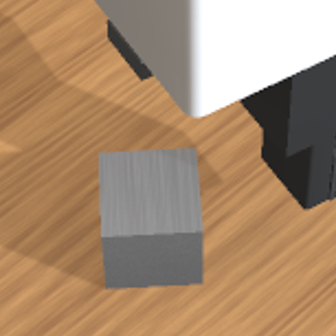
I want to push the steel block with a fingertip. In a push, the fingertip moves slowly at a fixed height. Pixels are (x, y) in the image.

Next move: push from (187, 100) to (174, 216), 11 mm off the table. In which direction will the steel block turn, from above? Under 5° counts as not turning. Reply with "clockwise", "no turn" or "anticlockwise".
clockwise

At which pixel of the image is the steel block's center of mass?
(150, 218)

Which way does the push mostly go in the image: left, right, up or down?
down
